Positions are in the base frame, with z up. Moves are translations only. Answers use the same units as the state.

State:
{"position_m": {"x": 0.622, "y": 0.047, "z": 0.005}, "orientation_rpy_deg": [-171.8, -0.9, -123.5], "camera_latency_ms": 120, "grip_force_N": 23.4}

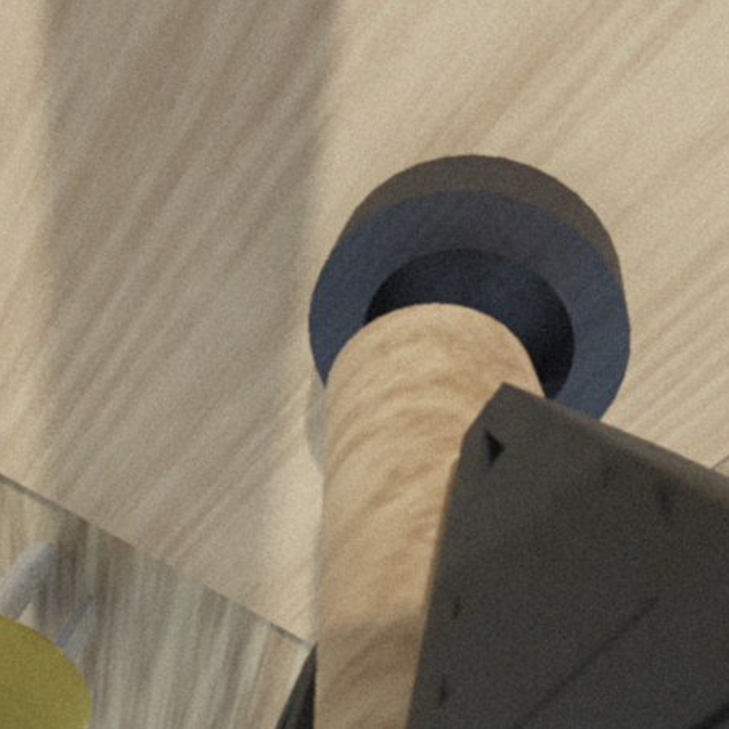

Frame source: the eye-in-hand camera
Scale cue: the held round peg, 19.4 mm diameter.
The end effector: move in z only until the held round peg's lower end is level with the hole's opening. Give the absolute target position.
{"x": 0.622, "y": 0.047, "z": -0.003}
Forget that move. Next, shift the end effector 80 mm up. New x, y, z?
{"x": 0.622, "y": 0.047, "z": 0.085}
